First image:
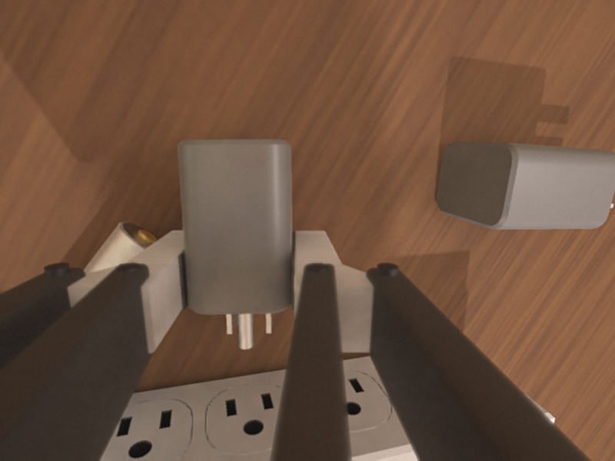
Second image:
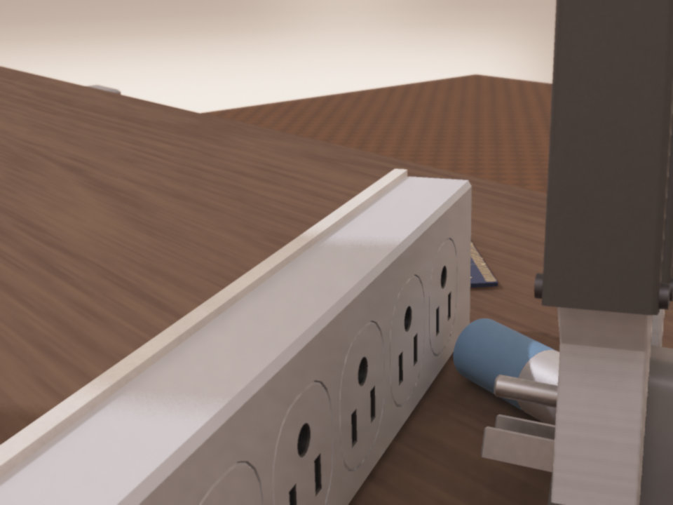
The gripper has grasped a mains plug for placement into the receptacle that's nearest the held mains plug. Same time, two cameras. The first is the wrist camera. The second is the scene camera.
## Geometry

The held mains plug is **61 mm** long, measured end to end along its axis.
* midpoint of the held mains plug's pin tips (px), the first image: [248, 337]
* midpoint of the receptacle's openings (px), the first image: [251, 414]
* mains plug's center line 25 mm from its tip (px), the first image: [245, 261]
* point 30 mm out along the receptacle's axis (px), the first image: [248, 335]
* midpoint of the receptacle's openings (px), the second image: [363, 395]
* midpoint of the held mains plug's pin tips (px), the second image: [492, 411]
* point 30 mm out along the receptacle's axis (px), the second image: [494, 413]
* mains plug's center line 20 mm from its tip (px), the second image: [586, 430]
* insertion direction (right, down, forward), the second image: [-0.93, -0.08, 0.35]
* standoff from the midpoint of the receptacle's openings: 29.5 mm
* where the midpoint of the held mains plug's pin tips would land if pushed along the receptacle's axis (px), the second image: [363, 393]
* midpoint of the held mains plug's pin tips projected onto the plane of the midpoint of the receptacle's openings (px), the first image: [251, 415]
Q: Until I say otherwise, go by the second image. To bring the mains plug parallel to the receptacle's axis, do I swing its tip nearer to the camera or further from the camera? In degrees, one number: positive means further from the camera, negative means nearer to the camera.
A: 1
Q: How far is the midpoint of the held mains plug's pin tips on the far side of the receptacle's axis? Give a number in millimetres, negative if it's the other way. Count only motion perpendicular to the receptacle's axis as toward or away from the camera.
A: -0.2
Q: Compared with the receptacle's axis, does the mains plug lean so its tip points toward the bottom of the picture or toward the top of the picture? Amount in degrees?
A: 3 degrees up
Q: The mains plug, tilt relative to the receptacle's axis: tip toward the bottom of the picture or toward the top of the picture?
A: up
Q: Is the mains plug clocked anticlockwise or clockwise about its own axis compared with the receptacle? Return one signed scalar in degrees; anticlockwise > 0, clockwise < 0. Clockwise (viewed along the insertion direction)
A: -14
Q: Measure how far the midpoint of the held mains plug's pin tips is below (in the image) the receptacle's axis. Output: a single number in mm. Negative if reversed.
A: -0.4
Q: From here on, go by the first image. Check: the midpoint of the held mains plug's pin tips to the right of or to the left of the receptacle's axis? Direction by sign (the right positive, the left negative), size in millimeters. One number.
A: 0.0
